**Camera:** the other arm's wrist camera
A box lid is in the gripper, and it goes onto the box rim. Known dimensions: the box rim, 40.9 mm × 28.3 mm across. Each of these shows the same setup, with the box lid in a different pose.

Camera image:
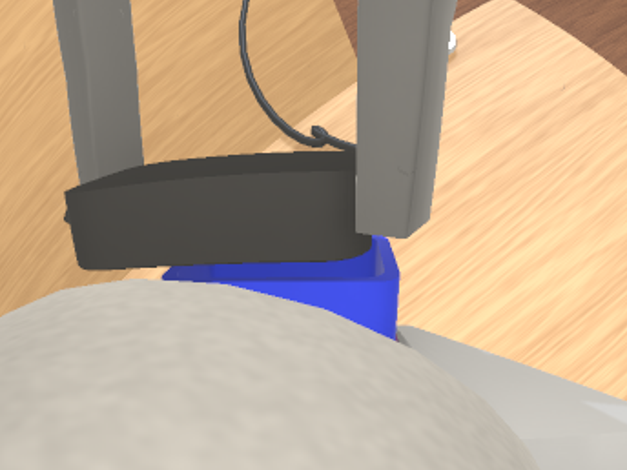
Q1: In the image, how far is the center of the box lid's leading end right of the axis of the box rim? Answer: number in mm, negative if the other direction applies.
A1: -9.5
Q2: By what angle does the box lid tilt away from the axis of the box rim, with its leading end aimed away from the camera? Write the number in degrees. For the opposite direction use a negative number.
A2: 0
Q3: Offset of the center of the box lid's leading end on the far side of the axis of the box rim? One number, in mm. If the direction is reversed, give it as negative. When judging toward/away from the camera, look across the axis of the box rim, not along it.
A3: -3.4
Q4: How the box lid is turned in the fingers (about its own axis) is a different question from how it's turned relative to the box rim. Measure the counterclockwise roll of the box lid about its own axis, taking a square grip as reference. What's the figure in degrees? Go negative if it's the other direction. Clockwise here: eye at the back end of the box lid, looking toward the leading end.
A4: 25
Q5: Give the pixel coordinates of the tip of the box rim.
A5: (284, 253)

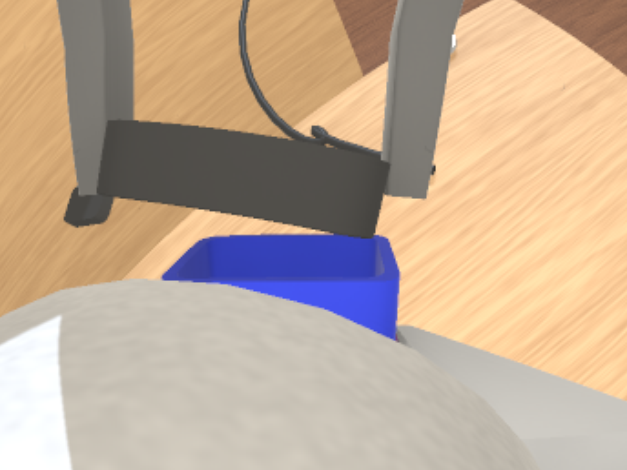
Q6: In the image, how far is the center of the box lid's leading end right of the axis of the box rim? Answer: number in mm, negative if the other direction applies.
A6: -7.4
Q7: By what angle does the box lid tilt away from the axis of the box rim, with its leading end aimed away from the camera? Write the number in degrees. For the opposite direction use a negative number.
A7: -7
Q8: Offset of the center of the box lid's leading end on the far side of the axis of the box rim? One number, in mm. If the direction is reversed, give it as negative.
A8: 2.2
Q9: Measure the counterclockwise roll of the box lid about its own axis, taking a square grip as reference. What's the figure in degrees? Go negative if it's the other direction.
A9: 0
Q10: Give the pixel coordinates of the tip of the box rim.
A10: (284, 253)
